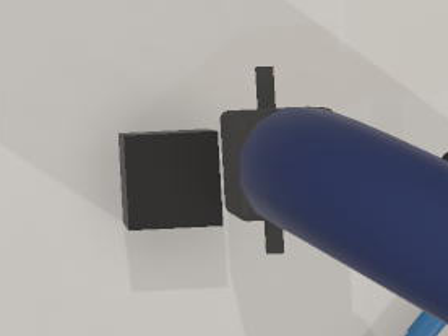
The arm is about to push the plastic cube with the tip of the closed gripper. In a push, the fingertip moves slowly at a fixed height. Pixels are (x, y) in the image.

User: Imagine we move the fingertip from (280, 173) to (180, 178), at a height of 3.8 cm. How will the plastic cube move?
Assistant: It slides along with almost no turn.

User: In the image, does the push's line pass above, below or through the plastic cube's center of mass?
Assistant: Through it

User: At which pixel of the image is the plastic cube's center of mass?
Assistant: (169, 178)

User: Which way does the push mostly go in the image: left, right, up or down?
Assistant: left
